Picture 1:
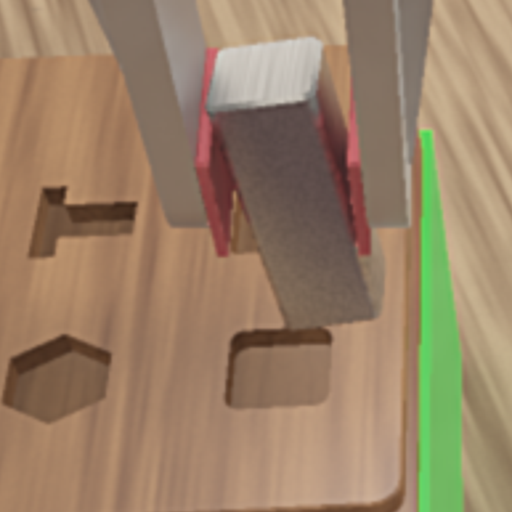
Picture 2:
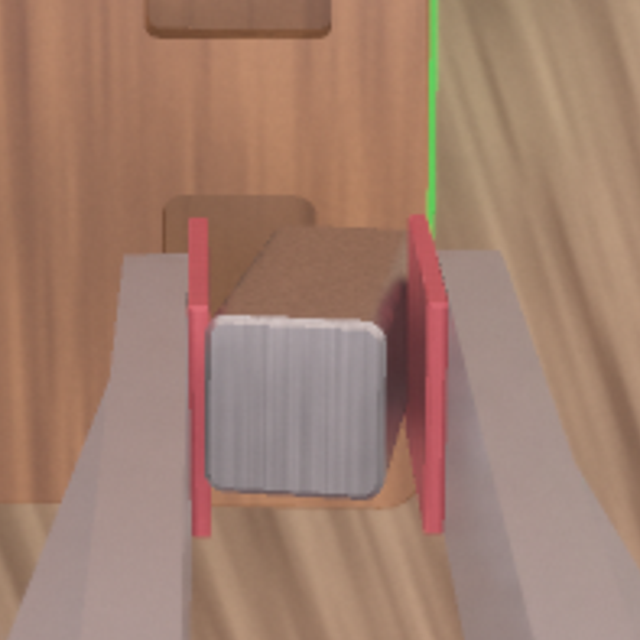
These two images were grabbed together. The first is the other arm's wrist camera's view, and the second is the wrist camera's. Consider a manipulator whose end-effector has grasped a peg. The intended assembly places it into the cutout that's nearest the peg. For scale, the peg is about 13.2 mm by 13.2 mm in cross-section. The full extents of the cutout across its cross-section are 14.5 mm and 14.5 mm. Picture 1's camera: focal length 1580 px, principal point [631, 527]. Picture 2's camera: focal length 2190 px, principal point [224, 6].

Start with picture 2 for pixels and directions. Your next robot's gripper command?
Tilt the peg's tail end 7 degrees right and 7 degrees farther from the camera, pivoting on its tip. Move the peg 10 mm left and 2 mm farther from the camera. Then slide it straight in.
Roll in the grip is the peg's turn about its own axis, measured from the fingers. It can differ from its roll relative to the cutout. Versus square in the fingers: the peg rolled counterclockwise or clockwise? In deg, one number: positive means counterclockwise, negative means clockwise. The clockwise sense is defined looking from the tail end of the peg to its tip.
-1
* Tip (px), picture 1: [337, 295]
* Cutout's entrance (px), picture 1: [279, 367]
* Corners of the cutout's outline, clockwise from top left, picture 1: [230, 330], [333, 325], [329, 405], [223, 410]
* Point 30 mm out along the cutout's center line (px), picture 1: [235, 211]
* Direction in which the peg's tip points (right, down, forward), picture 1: [0.11, 0.66, 0.75]
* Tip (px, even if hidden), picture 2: [345, 300]
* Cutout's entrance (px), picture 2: [240, 268]
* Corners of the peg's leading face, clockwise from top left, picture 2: [277, 229], [415, 234], [413, 371], [276, 364]
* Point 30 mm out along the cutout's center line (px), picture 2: [222, 397]
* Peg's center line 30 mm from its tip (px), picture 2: [301, 392]
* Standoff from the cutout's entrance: 12 mm
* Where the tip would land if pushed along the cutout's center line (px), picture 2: [345, 253]
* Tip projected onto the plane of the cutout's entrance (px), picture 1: [350, 354]
